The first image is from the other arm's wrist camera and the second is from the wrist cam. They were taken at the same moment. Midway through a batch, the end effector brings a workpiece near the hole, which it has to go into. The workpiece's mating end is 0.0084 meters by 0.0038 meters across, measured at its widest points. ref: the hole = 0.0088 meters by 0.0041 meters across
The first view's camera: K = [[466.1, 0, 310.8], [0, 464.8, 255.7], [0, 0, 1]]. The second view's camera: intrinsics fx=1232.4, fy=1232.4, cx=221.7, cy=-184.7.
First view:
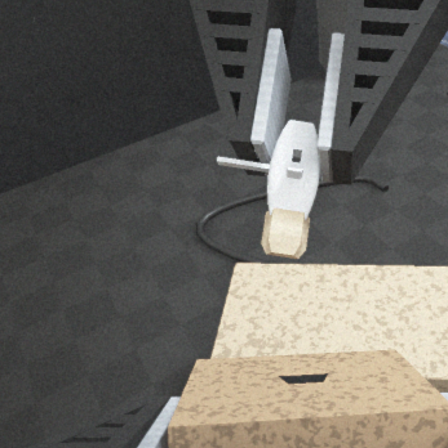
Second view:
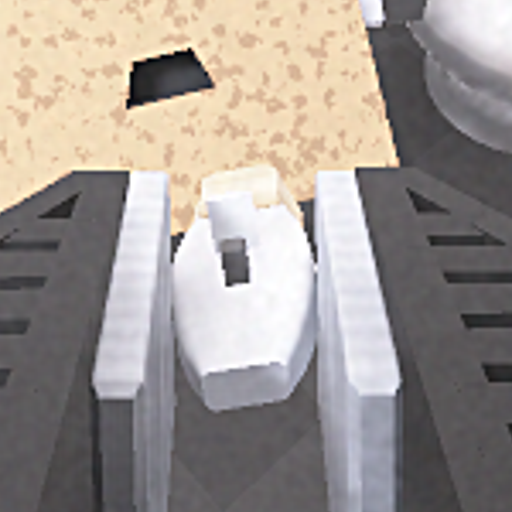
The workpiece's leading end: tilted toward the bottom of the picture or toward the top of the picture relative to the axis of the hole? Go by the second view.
Up
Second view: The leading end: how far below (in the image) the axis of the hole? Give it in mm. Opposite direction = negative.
7
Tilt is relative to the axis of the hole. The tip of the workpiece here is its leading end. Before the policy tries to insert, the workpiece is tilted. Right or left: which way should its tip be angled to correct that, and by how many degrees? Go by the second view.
Left, 6.4 degrees
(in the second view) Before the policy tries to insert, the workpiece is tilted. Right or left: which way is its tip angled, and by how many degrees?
Right, 6.4 degrees
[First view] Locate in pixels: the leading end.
(282, 255)
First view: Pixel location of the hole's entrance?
(304, 378)
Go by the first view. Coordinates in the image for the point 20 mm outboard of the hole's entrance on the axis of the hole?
(302, 261)
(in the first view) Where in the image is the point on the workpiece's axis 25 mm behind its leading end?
(300, 128)
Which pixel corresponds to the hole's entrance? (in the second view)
(166, 76)
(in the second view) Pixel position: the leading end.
(242, 185)
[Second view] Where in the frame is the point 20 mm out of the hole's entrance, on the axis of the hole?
(182, 88)
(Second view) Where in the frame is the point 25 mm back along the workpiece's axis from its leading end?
(245, 376)
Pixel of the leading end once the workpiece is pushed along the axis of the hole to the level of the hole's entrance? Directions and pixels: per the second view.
(215, 156)
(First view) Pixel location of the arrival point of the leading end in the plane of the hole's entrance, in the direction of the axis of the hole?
(285, 364)
